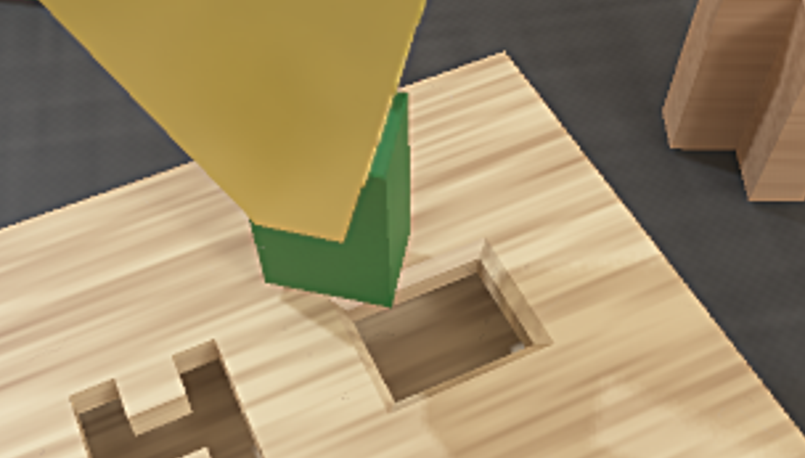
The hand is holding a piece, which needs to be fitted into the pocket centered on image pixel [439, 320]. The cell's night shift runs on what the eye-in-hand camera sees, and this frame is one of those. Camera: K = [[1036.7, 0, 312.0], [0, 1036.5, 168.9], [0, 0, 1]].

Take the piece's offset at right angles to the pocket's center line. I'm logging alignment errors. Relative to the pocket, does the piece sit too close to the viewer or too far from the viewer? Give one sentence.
It sits too far from the viewer.

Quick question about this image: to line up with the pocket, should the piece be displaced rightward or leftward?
It should be displaced rightward.

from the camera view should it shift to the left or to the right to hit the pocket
to the right

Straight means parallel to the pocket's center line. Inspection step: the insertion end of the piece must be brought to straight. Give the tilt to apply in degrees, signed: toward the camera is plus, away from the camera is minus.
4°

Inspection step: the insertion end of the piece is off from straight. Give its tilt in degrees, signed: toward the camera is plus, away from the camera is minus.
-4°

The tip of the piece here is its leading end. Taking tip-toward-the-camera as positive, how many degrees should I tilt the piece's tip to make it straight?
4 degrees

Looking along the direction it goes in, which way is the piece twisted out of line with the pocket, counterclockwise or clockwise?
It's twisted 38° clockwise out of line.

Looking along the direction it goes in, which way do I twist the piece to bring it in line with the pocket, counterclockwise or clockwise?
Twist it 38° counterclockwise.

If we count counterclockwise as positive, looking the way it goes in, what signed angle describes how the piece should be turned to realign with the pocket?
38°
